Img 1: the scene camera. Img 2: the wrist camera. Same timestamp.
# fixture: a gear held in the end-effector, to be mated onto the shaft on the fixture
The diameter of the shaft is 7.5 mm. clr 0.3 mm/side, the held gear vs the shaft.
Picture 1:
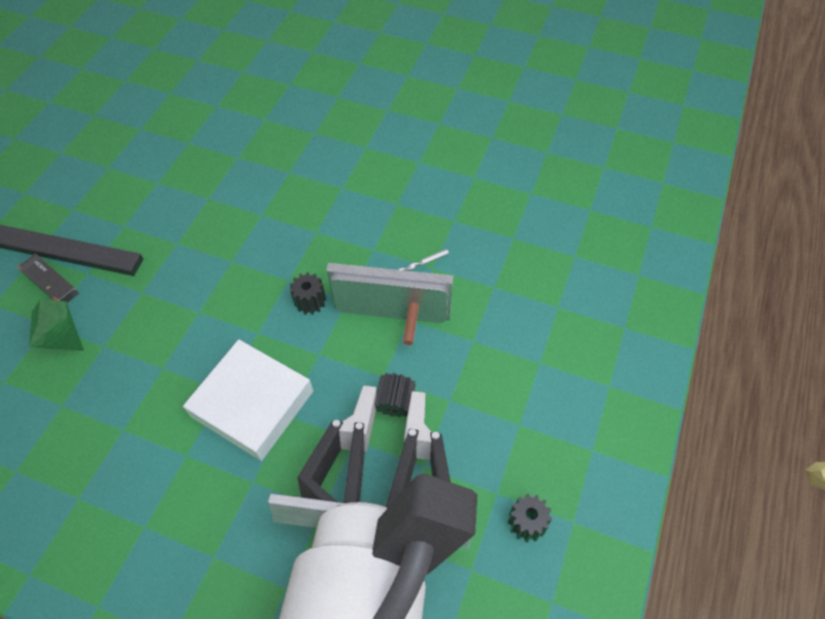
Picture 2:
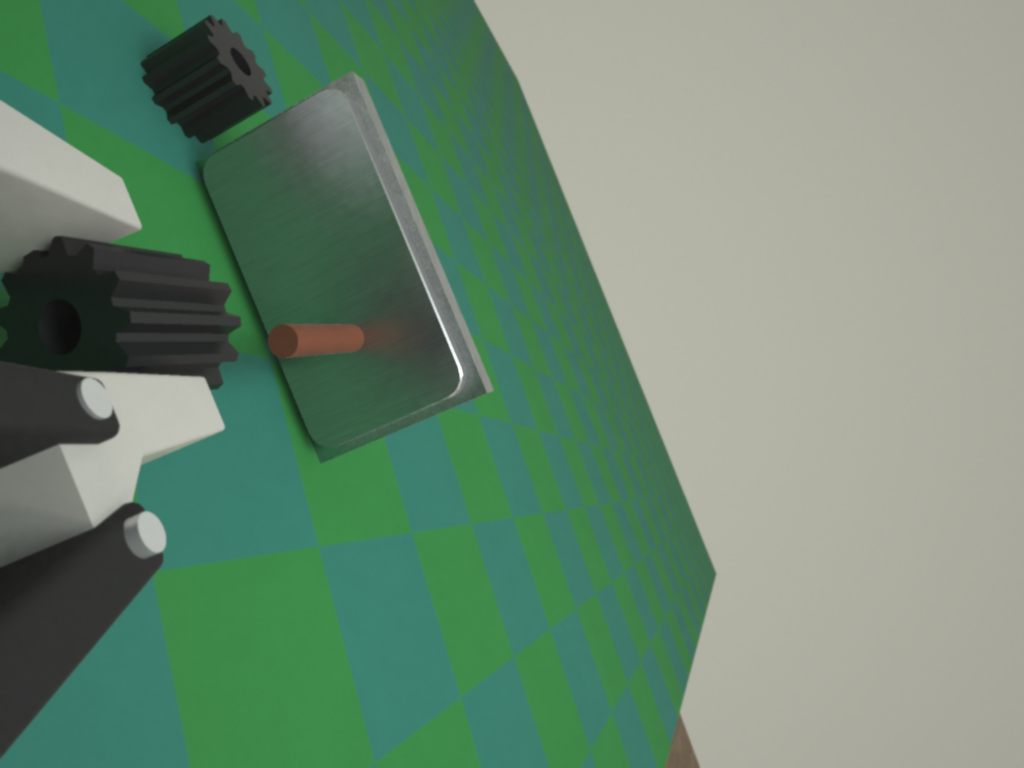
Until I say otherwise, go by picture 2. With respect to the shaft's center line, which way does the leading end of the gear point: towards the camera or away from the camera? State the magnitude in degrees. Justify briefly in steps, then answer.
Leading end at [179, 329]
20 mm back along its center line: [76, 327]
If it were straight, that would be at [84, 330]
The difference has a component of 7.5 px away from the camera
At about 5.6 px/mm, that's 7.5 / 5.6 = 1.3 mm
Its rear end leans asin(1.3 / 20) = 4° that way, so its leading end points towards the camera
Answer: 4° towards
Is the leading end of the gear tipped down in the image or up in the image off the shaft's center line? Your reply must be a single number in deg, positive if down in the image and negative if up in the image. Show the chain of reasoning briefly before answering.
Leading end at [179, 329]
20 mm back along its center line: [76, 327]
If it were straight, that would be at [84, 330]
The difference has a component of 2.9 px up in the image
At about 6.79 px/mm, that's 2.9 / 6.79 = 0.4 mm
Its rear end leans asin(0.4 / 20) = 1° that way, so its leading end points down in the image
Answer: 1
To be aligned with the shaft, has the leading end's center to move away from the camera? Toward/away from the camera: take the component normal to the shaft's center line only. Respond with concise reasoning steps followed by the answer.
Picture 2: leading end at [179, 329], shaft at [282, 341]
Picture 1: leading end at [397, 380], shaft at [408, 343]
Let g be the gap along the axis, d the offset away from picture 2's camera, and s the offset downward in picture 2
s ≈ -2.8 mm
In picture 2 it looks 17.1 mm out along the axis: 0.53 g + 0.85 d + 0.01 s = 17.1
In picture 1 it looks 27.2 mm out along the axis: 0.88 g + 0.45 d + 0.13 s = 27.2
Solving: g = 30.9 mm, d = 0.9 mm
Answer: No
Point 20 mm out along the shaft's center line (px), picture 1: [404, 367]
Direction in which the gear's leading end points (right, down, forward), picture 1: [0.18, -0.87, 0.47]
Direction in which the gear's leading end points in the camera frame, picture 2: [0.29, -0.06, 0.95]
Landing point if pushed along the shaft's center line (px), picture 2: [277, 328]
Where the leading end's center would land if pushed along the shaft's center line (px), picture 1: [403, 342]
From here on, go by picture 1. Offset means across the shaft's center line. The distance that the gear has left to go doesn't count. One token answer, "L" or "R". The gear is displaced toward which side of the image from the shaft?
L
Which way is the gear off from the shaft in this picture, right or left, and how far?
Left, 3.0 mm
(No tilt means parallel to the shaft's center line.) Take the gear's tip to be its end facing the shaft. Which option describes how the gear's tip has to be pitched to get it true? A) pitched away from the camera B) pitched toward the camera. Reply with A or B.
A
